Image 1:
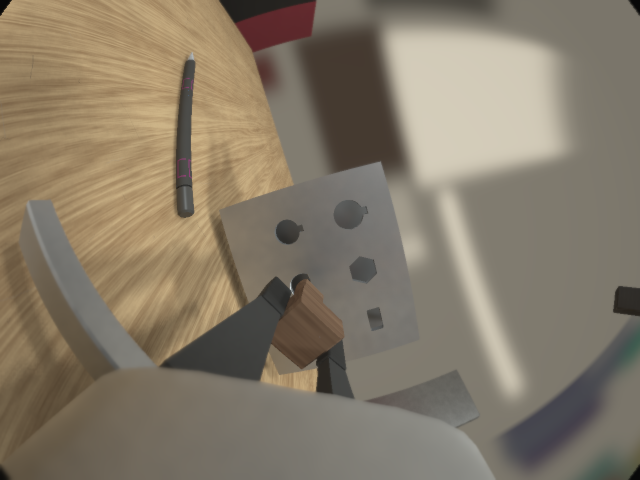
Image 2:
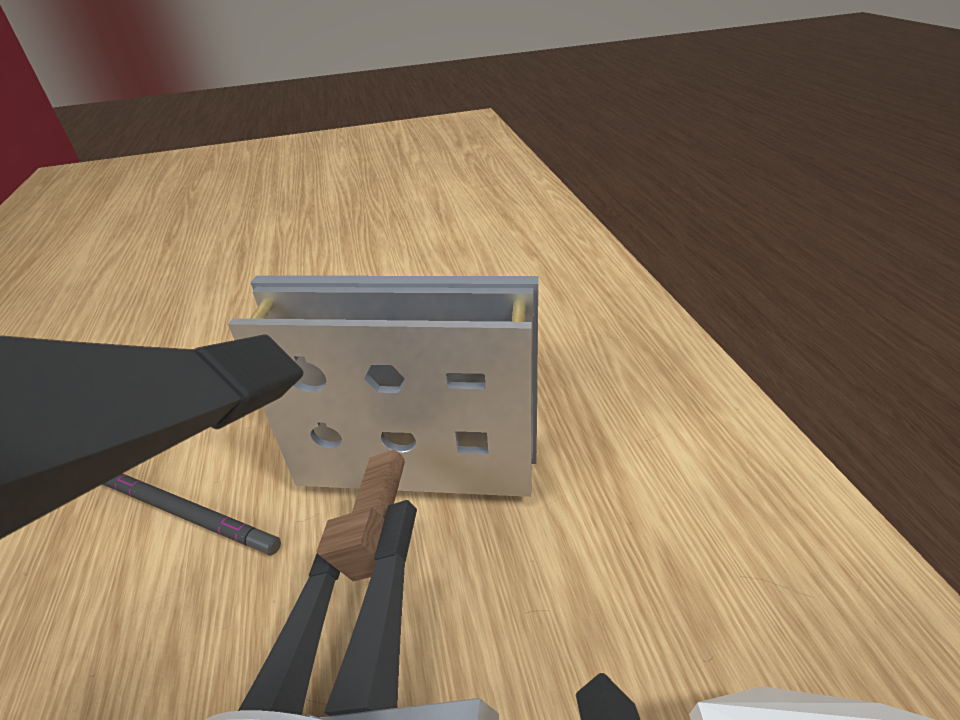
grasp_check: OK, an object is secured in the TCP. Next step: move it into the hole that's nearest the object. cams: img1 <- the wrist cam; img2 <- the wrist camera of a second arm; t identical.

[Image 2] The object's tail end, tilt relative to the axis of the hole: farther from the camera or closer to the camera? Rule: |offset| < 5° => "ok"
ok
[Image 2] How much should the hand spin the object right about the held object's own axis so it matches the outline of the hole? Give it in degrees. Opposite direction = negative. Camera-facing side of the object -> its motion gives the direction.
+28
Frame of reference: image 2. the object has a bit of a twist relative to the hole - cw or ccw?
ccw
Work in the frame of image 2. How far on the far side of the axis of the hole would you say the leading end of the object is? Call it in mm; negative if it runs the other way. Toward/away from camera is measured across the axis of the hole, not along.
-4
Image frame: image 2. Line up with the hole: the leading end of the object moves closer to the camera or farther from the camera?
farther
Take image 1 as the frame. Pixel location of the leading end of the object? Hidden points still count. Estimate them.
[309, 292]
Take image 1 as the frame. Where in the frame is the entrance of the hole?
[303, 286]
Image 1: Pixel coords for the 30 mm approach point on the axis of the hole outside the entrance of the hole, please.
[298, 305]
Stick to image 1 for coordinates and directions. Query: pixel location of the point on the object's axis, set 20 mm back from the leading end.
[306, 306]
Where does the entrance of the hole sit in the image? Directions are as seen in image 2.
[398, 440]
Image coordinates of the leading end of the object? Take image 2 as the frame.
[387, 459]
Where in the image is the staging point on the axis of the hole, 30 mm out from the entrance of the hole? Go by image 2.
[382, 494]
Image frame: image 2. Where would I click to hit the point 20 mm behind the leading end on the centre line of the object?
[375, 498]
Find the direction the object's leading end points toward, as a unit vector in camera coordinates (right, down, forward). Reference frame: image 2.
[0.10, -0.64, 0.77]
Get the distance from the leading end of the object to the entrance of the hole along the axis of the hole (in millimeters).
15
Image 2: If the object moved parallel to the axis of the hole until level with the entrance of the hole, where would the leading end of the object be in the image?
[395, 432]
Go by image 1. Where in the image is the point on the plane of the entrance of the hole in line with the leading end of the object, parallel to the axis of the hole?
[310, 283]
